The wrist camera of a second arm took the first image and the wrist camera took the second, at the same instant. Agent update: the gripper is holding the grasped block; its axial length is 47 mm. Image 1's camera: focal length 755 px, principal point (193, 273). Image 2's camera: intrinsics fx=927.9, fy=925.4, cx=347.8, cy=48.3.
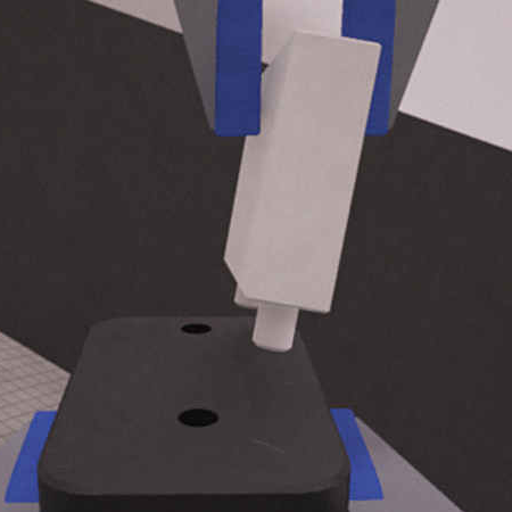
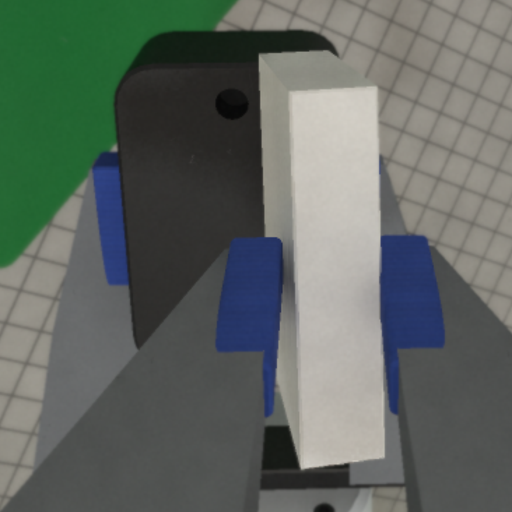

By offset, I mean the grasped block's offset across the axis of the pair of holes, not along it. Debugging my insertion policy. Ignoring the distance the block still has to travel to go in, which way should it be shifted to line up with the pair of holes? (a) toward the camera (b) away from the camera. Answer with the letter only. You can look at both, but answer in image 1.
a

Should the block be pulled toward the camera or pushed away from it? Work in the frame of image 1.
pulled

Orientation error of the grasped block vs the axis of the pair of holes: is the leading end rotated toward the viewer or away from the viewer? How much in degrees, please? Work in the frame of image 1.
10 deg toward

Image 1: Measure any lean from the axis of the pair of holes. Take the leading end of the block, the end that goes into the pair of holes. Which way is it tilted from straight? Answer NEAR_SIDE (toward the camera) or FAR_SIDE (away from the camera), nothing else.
NEAR_SIDE

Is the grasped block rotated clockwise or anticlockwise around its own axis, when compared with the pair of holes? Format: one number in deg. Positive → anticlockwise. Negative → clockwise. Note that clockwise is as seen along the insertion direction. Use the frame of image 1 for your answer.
0

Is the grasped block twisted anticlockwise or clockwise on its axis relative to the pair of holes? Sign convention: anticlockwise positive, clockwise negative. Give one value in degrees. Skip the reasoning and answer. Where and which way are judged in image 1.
0
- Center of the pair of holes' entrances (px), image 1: (197, 366)
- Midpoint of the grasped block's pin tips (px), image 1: (258, 323)
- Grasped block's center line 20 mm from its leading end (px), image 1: (278, 215)
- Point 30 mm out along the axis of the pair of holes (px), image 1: (196, 201)
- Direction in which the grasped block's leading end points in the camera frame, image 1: [-0.17, 0.98, 0.11]
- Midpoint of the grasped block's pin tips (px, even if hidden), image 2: (291, 190)
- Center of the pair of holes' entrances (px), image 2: (236, 198)
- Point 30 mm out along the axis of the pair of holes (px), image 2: (219, 279)
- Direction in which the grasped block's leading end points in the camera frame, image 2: [-0.20, -0.13, 0.97]
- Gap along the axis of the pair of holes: 6.4 mm
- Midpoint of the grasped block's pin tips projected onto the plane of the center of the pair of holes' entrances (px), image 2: (292, 175)
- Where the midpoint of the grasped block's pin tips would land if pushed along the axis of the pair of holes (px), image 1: (257, 356)
